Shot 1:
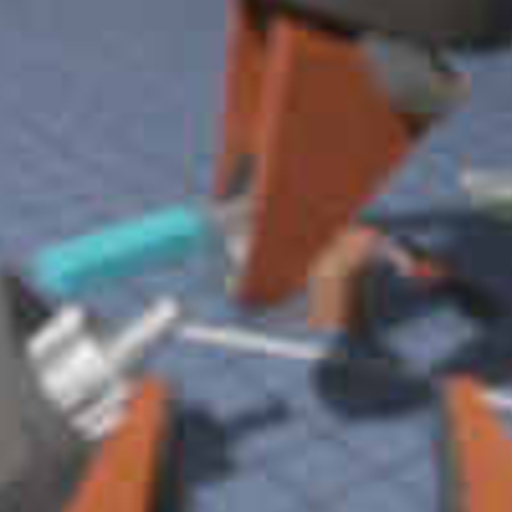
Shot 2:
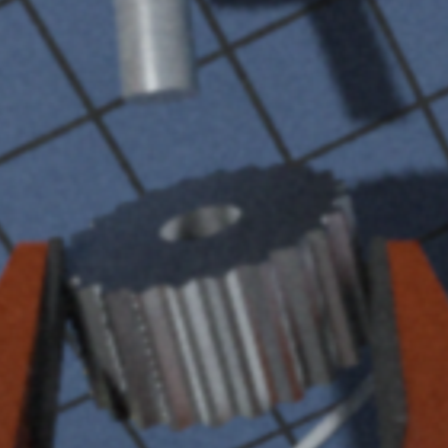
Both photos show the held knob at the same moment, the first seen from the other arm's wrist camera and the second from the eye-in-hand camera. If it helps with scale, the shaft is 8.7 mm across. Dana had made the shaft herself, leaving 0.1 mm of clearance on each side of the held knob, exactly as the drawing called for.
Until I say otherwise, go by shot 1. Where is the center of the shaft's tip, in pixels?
(179, 308)
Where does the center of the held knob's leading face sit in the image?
(227, 274)
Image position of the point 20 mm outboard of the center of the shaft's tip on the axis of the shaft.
(240, 257)
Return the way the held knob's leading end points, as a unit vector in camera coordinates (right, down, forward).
[-0.88, 0.33, -0.34]
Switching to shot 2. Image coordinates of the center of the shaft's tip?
(161, 96)
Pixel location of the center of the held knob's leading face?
(200, 222)
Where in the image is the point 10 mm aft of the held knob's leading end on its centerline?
(222, 304)
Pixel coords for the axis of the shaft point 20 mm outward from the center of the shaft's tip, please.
(179, 278)
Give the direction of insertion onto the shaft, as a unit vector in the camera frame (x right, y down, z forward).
[-0.11, -0.95, 0.30]
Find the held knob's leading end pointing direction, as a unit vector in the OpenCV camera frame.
[-0.25, -0.96, -0.15]
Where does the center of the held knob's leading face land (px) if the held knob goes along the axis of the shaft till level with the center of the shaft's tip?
(187, 99)
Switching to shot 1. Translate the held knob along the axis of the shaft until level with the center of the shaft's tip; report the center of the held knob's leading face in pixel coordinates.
(184, 309)
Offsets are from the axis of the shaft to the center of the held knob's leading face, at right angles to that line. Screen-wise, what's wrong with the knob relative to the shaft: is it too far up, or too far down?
It's too far down on the screen.
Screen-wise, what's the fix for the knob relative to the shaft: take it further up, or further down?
Take it further up on the screen.
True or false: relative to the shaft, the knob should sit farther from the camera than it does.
False
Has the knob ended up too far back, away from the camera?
Yes
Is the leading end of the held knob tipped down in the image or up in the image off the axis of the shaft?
Up
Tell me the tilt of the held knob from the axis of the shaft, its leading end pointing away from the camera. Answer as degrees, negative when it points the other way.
-21
